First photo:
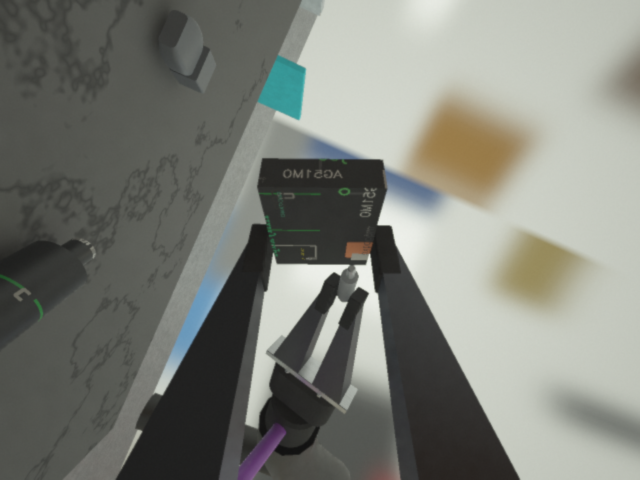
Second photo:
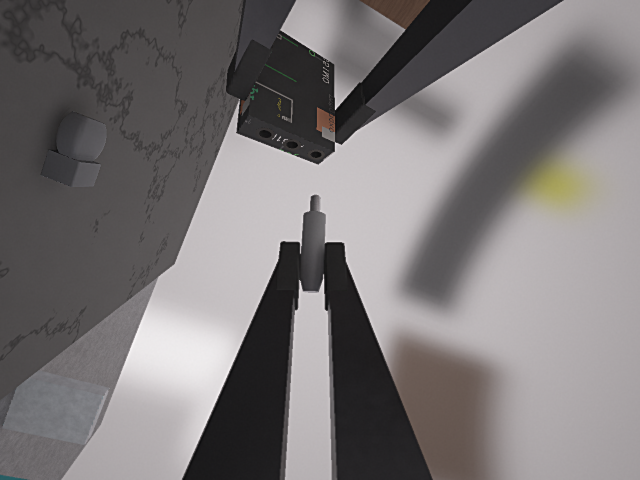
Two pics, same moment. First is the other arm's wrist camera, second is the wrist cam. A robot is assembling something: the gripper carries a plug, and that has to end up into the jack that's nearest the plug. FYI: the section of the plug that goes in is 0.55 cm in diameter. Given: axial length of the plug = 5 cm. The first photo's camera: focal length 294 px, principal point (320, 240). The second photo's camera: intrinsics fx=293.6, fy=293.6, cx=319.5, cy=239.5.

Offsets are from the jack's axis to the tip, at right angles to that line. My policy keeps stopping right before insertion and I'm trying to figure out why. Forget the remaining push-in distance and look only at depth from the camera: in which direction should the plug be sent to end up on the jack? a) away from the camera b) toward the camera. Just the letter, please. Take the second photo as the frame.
b
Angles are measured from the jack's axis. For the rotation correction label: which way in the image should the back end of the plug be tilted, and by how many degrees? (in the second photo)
Right, 2.0°
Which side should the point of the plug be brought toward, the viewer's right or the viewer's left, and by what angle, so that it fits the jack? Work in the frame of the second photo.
The viewer's left, 2.0°
